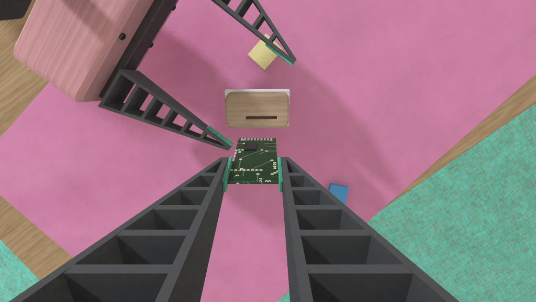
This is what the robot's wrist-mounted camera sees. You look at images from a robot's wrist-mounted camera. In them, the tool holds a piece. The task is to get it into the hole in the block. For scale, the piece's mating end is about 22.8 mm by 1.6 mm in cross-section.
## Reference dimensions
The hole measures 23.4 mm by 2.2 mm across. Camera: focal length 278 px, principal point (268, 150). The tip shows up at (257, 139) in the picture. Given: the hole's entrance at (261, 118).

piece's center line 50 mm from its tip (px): (253, 178)
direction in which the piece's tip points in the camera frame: [0.00, -0.40, 0.92]
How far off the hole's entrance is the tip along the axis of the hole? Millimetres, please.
Can't tell exactly from this far: roughly 33 to 55 mm. A closer look would help.
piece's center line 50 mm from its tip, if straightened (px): (253, 178)
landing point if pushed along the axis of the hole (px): (259, 119)
